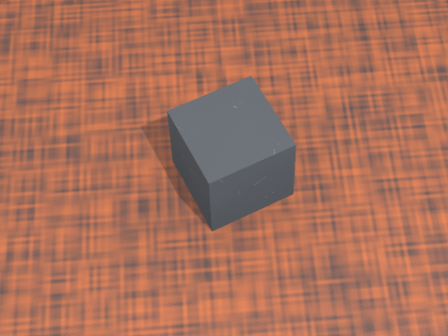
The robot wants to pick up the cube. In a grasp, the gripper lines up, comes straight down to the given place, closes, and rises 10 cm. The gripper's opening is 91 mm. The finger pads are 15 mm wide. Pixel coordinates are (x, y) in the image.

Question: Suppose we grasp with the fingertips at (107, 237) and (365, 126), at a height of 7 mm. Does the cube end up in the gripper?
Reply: Yes.
